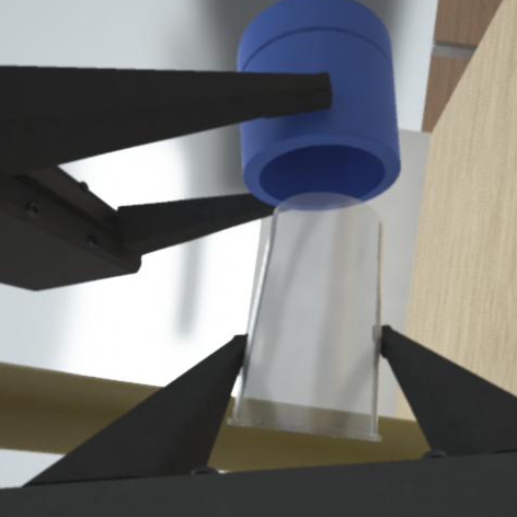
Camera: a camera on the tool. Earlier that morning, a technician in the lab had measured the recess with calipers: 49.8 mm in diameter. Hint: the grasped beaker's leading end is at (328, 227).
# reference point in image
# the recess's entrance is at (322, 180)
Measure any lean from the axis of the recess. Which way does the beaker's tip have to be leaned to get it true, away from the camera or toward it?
Toward
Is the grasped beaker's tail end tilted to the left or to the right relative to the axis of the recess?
Left
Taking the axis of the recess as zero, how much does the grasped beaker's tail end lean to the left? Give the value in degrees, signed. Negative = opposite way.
9
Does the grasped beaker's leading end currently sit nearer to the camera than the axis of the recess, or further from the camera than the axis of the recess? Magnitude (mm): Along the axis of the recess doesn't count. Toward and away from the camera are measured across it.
Further, 10.2 mm
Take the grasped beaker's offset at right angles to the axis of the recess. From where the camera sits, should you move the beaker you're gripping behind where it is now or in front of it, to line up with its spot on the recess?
In front
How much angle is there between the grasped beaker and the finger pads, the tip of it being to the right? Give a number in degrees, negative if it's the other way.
10
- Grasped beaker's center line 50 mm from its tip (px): (314, 342)
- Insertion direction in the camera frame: [-0.06, -1.00, 0.07]
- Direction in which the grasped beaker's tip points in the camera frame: [0.11, -0.96, 0.27]
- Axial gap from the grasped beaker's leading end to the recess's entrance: 15.8 mm
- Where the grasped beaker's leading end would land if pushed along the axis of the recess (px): (326, 191)
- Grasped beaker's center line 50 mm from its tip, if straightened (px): (336, 346)
